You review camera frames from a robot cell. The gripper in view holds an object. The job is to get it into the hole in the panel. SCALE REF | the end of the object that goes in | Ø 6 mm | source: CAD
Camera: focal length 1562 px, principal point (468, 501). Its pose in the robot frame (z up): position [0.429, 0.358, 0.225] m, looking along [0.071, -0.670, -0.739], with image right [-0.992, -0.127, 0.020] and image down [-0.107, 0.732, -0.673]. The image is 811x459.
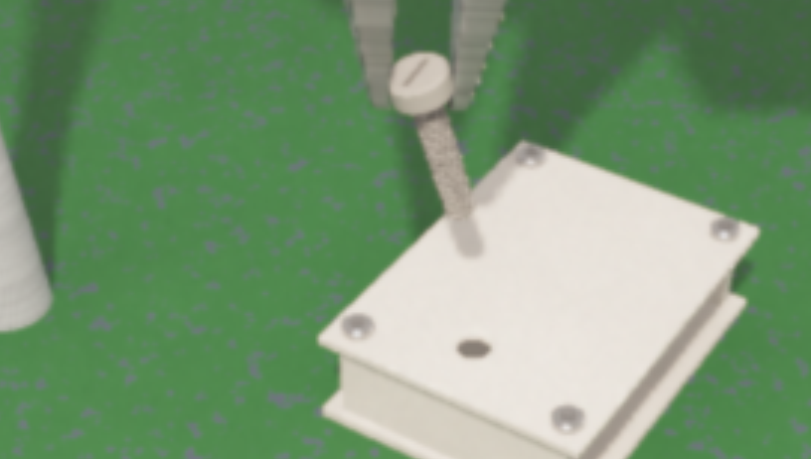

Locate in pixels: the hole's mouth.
(473, 343)
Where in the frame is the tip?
(461, 210)
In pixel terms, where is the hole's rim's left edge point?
(455, 343)
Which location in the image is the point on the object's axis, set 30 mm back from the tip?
(419, 83)
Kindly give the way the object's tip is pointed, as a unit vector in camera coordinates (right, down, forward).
[0.24, 0.60, 0.76]
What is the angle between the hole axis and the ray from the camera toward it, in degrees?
48 degrees
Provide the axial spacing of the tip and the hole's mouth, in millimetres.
21.6 mm
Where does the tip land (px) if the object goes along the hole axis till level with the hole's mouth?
(459, 298)
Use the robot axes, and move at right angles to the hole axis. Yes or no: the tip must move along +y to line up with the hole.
Yes
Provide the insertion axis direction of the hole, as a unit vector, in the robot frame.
[0.00, 0.00, -1.00]
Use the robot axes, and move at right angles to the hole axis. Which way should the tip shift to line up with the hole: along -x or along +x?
-x
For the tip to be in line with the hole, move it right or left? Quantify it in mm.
Right, 3.0 mm
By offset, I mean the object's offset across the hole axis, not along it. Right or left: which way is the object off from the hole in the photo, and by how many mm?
Left, 3.0 mm
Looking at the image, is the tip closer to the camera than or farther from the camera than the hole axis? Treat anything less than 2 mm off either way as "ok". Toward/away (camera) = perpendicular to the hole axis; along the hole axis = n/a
Farther
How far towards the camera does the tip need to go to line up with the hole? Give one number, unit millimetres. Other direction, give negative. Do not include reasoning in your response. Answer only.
13.4
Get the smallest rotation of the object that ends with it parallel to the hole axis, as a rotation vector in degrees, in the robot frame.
[6, -14, 0]
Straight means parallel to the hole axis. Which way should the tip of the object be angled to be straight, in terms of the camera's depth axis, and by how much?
Toward the camera, 5°
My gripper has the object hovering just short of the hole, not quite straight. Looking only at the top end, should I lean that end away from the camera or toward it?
Away from the camera.
